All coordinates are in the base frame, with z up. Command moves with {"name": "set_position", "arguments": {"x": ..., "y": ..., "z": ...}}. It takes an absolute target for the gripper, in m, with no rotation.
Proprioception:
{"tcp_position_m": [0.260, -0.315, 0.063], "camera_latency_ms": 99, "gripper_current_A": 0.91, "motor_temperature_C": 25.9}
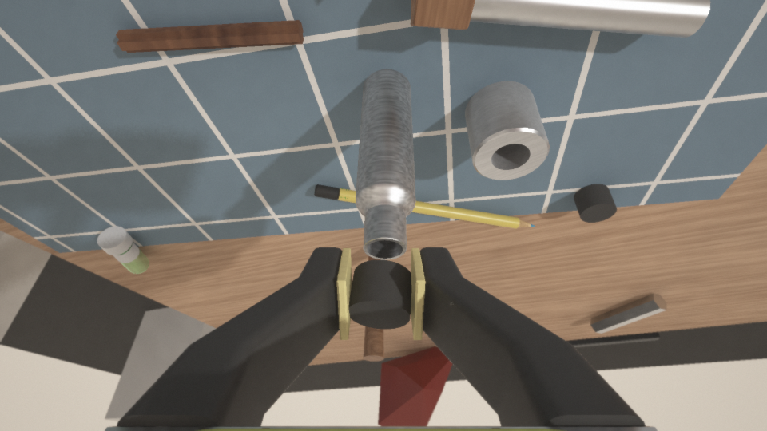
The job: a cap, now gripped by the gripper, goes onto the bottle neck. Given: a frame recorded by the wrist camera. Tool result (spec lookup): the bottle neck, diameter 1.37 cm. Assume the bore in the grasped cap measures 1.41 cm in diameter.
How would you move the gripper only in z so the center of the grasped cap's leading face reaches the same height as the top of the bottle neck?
{"name": "set_position", "arguments": {"x": 0.260, "y": -0.315, "z": 0.057}}
